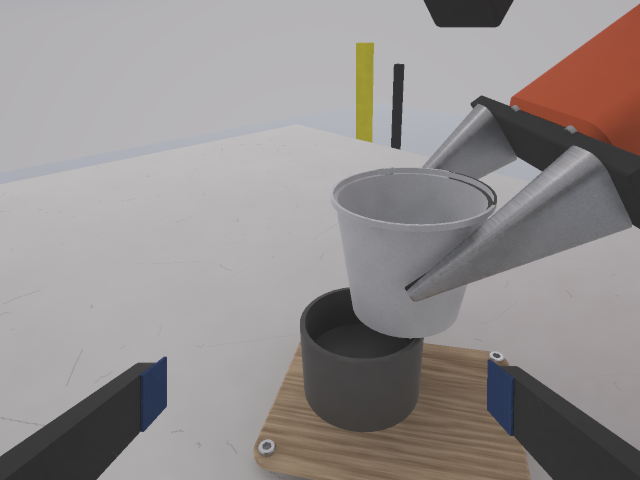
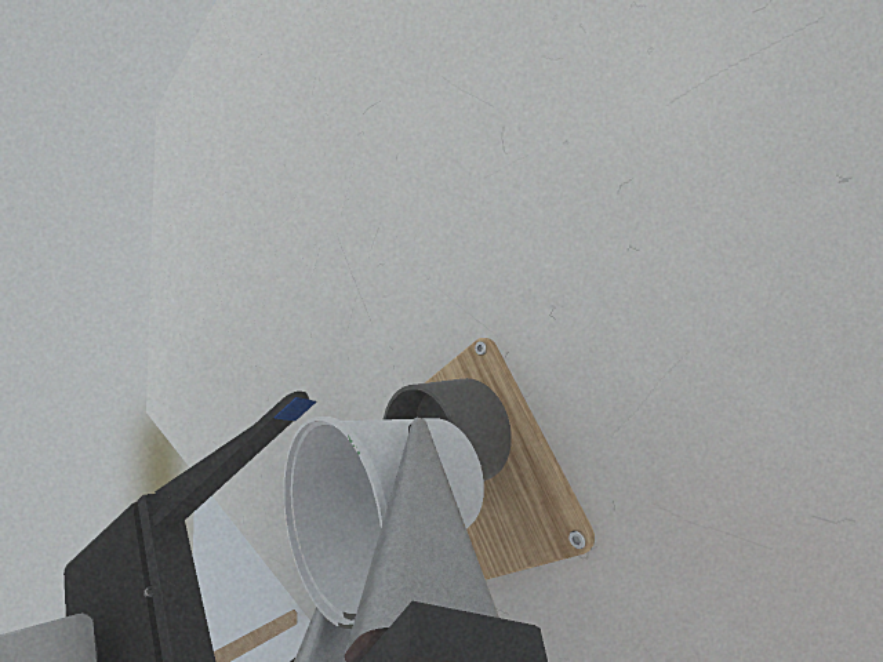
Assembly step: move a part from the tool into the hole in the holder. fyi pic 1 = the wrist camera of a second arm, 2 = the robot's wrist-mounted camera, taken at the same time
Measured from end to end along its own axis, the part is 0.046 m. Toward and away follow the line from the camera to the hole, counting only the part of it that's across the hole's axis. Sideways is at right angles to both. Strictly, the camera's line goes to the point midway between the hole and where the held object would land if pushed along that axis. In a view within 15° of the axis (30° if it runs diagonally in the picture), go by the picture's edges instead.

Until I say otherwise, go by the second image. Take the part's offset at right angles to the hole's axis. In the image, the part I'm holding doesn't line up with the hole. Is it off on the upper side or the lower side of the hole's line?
lower

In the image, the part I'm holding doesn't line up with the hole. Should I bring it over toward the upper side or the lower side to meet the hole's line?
upper

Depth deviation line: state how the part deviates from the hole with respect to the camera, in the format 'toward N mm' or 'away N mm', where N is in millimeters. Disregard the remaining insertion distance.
toward 12 mm

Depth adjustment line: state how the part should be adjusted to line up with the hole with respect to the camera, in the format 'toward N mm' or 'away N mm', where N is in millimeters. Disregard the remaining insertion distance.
away 12 mm
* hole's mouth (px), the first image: (361, 319)
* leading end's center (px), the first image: (404, 304)
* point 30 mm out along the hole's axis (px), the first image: (361, 249)
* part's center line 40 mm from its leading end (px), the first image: (410, 209)
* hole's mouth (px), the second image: (416, 442)
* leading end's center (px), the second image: (440, 473)
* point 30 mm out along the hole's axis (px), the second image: (351, 460)
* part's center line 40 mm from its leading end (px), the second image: (345, 509)
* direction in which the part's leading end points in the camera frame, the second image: [0.69, 0.02, 0.72]
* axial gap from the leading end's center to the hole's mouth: 2 mm
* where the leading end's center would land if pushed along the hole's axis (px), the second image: (445, 471)
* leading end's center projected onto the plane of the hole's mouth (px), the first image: (404, 309)
